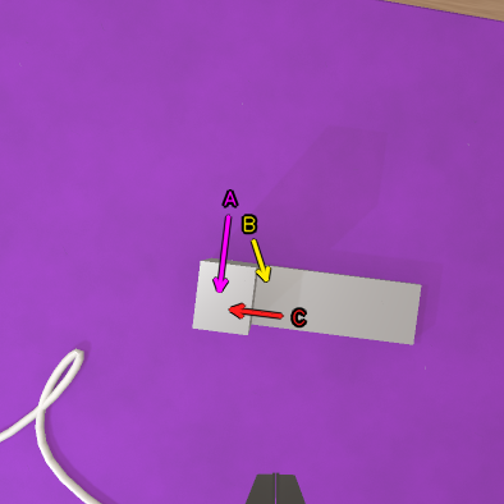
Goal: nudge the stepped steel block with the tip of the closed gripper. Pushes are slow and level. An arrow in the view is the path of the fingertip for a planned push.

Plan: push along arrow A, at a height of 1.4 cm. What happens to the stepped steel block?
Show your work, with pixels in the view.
The push goes from (228, 216) to (219, 290).
In the view, it goes mostly down.
The center of mass is at (270, 297).
The push's line passes left of the center of mass.
Pushing down, left of the center of mass, turns it counterclockwise.
Answer: It slides, and turns counterclockwise by about 20° (seen from above).
